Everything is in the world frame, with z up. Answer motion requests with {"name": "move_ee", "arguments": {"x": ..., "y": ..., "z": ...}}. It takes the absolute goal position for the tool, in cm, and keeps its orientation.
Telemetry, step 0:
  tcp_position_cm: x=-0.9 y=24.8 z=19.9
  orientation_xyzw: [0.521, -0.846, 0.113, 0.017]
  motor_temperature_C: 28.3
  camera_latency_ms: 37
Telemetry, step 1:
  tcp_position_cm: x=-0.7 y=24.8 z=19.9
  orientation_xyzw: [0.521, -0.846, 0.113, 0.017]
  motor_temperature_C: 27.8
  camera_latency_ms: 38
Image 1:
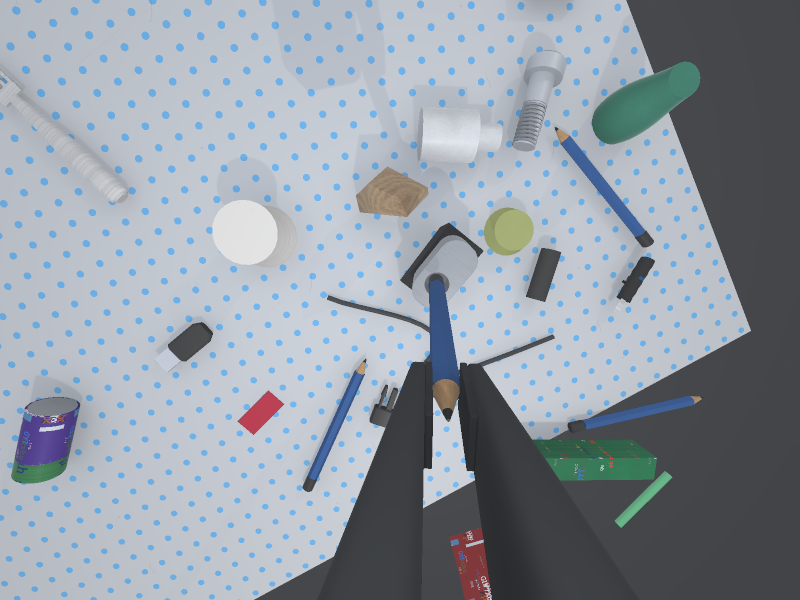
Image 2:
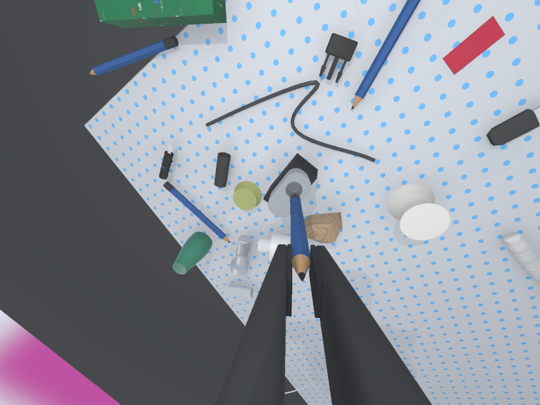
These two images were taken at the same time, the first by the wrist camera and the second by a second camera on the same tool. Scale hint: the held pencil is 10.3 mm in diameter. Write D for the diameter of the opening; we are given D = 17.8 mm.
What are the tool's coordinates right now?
x=-0.7 y=24.8 z=19.9

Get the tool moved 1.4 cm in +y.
{"name": "move_ee", "arguments": {"x": -0.7, "y": 26.2, "z": 19.9}}

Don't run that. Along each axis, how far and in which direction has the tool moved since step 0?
x=0.2 y=0.0 z=0.0
